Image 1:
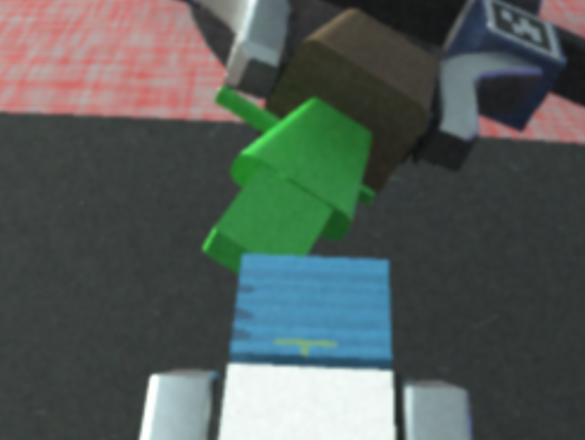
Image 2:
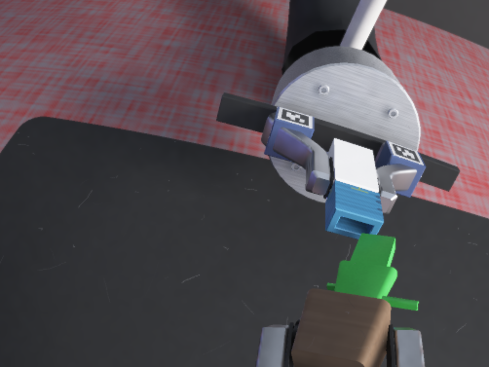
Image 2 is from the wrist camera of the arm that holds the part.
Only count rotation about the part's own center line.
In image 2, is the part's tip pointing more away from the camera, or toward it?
away

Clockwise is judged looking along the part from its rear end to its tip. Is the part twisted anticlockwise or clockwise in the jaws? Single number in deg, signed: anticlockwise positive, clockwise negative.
3.7
